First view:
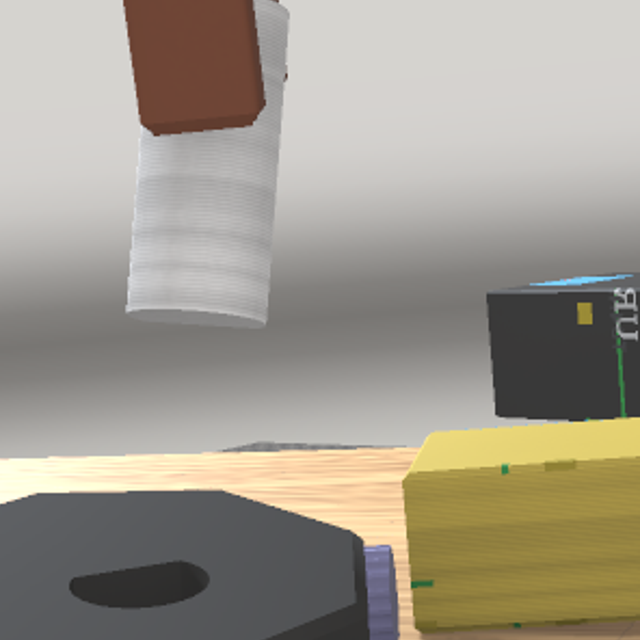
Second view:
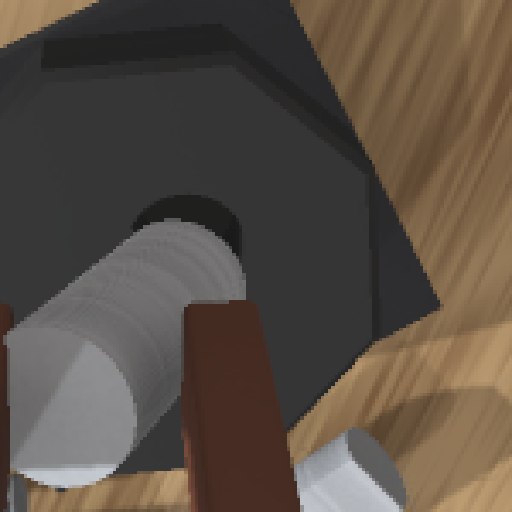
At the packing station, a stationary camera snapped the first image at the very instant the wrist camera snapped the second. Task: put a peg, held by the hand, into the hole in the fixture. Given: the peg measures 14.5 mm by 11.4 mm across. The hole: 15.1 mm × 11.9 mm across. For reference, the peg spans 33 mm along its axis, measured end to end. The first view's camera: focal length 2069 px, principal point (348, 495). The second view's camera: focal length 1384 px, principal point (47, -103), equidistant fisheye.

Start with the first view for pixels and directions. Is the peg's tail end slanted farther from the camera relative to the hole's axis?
Yes
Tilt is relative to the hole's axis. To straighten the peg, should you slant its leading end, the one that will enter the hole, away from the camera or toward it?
away
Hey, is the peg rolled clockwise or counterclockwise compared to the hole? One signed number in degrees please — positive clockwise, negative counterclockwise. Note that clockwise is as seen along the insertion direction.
+27.7
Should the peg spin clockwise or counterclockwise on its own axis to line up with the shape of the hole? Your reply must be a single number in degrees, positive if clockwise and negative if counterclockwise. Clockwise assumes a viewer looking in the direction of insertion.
-27.7
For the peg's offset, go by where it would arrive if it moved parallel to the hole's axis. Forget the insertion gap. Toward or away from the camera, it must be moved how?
Toward the camera
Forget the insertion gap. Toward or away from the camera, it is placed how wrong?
Too far away from the camera
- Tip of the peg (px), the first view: (196, 319)
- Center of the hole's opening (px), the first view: (139, 582)
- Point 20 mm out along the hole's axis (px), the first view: (130, 402)
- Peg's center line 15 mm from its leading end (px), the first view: (207, 176)
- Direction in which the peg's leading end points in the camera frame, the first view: [-0.07, 1.00, -0.05]
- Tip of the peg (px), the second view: (177, 287)
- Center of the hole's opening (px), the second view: (185, 250)
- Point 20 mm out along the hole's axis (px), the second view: (197, 315)
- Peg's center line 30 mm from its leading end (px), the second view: (65, 396)
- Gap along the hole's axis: 28 mm
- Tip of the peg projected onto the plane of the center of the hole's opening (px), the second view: (163, 199)
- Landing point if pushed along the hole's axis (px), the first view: (206, 573)
